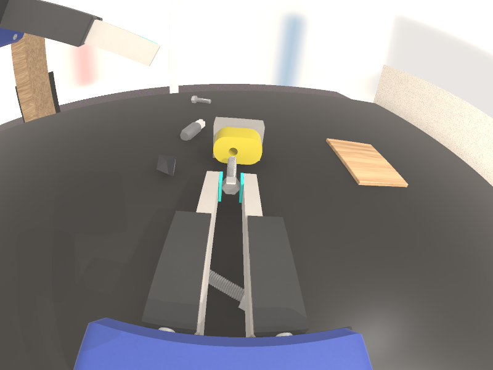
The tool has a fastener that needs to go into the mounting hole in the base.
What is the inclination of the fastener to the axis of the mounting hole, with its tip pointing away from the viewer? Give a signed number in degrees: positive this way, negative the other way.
-6
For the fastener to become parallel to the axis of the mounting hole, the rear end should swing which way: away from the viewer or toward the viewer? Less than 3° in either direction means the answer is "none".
Toward
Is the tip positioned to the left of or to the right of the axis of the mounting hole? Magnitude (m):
0.000 m
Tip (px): (232, 159)
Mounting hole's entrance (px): (233, 151)
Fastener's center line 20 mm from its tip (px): (231, 174)
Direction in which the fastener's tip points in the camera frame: [-0.01, -0.70, 0.72]
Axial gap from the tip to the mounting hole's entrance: 0.010 m
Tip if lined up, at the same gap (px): (232, 157)
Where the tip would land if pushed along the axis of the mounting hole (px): (232, 154)
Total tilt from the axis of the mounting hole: 6°
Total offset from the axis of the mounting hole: 0.003 m
